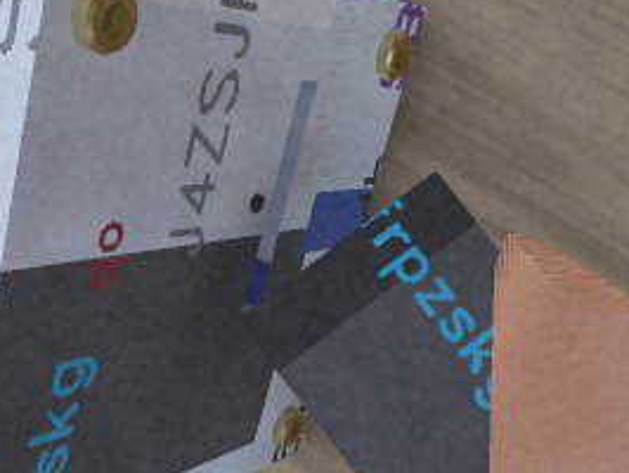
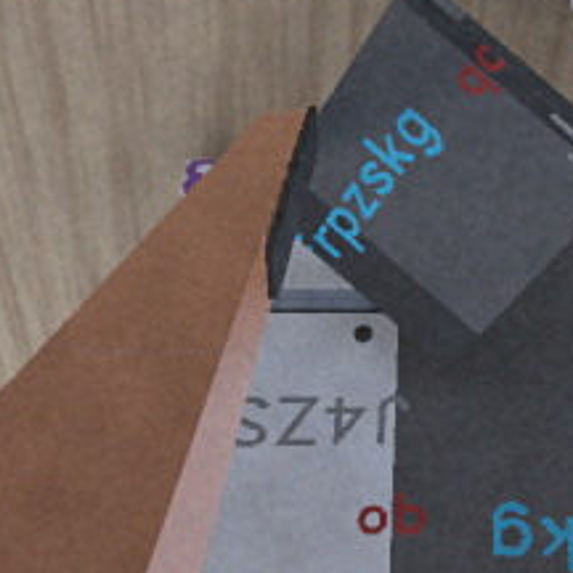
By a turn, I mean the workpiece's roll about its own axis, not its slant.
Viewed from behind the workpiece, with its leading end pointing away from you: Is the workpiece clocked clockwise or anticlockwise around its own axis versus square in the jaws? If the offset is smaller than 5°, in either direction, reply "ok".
Clockwise
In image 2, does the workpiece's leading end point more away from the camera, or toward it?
Away
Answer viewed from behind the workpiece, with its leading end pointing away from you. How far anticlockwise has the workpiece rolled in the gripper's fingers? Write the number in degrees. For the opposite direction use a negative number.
-30.8
